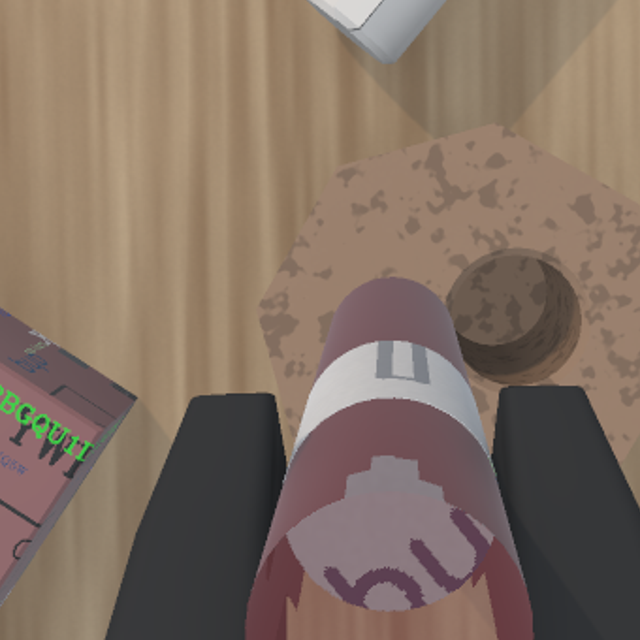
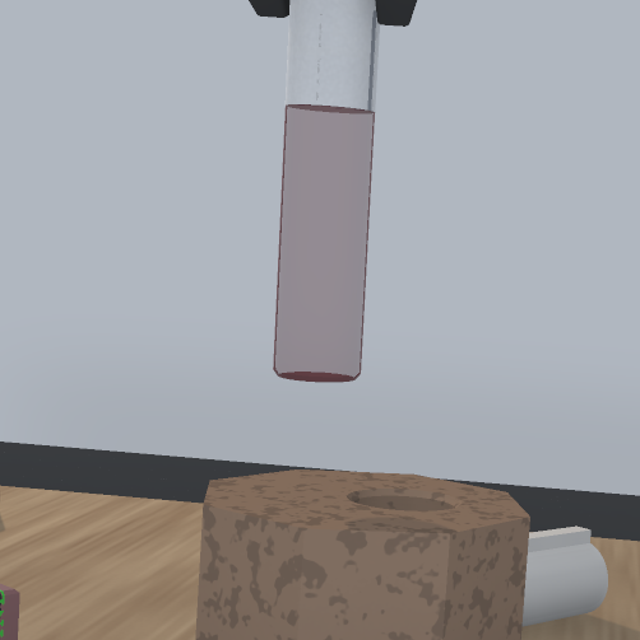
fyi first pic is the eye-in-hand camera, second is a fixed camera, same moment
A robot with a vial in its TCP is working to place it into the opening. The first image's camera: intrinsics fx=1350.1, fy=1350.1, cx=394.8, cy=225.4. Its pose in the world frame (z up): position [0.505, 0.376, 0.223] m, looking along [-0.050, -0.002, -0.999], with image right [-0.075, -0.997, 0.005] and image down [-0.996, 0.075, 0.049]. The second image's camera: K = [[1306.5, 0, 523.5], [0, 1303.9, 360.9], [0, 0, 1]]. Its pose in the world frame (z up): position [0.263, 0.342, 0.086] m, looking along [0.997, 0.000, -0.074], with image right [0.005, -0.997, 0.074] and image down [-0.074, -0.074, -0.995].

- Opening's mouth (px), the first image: [516, 321]
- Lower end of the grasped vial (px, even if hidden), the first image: [392, 338]
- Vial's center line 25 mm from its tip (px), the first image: [391, 380]
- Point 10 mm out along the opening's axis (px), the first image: [524, 331]
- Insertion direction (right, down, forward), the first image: [-0.01, -0.05, 1.00]
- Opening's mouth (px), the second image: [404, 499]
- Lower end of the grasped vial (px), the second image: [316, 376]
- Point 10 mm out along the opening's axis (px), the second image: [408, 441]
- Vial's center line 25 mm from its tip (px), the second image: [324, 229]
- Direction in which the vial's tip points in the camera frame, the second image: [-0.07, 0.99, 0.11]
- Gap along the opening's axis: 20 mm
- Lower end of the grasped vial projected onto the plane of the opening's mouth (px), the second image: [309, 490]
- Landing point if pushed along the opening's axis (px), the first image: [391, 318]
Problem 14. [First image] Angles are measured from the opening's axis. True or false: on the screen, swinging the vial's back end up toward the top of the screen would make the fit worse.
False
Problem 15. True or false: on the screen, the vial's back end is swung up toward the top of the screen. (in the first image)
False
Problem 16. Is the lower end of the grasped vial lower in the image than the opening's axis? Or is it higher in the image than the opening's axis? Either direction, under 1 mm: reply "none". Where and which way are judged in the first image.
none
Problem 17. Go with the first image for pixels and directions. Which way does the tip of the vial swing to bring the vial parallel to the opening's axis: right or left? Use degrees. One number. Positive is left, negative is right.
0
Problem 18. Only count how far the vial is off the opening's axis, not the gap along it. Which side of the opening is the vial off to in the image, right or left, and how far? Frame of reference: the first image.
Left, 17 mm
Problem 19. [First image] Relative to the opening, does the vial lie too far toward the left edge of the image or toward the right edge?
It lies too far toward the left edge.
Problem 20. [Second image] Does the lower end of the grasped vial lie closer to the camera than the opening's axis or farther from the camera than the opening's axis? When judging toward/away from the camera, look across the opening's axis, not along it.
Farther
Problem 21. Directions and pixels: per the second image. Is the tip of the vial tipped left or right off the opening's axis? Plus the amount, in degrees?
1 degree right
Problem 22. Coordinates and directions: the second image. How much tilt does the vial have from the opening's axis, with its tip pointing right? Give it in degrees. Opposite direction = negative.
1
